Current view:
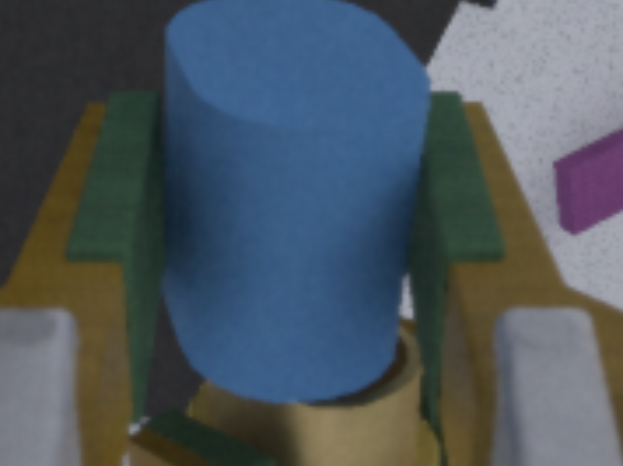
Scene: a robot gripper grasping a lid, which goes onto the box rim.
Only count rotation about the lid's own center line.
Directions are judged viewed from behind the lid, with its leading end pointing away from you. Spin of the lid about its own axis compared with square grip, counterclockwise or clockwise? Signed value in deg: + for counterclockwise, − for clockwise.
16
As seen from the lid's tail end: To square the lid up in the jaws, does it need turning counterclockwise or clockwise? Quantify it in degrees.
clockwise, 16 degrees
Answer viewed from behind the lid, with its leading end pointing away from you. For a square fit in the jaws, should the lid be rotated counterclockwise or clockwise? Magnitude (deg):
clockwise, 16 degrees
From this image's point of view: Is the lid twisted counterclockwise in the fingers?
yes
